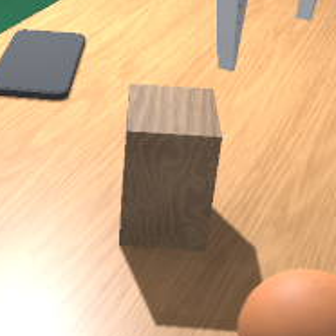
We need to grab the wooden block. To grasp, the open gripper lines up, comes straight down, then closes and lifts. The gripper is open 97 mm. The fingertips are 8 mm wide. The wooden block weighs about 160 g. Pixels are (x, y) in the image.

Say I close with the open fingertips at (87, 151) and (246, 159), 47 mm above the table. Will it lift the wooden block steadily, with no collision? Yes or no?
Yes
